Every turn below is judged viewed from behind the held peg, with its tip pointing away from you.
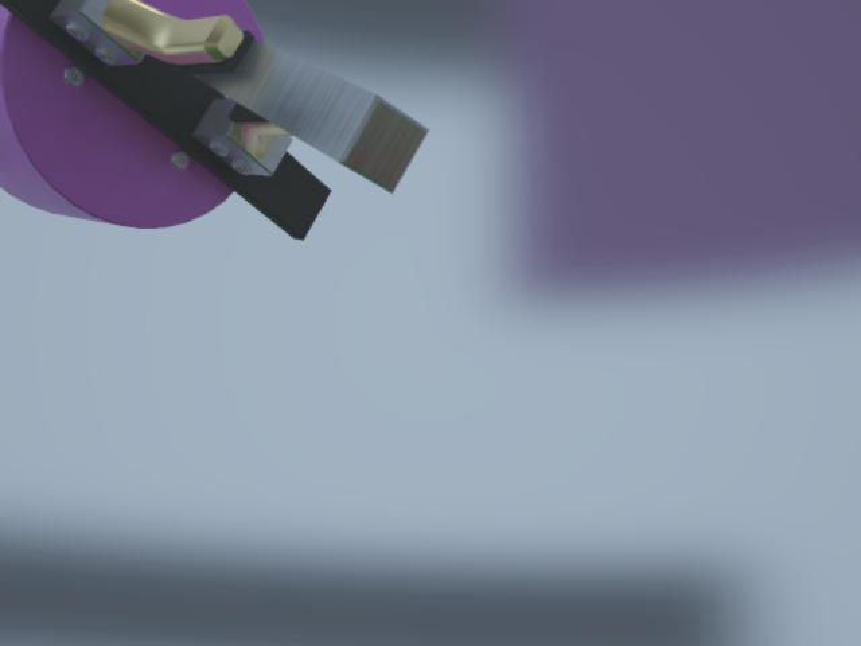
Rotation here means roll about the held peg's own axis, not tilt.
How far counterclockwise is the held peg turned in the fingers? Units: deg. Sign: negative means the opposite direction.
-11

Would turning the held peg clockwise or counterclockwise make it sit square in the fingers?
counterclockwise
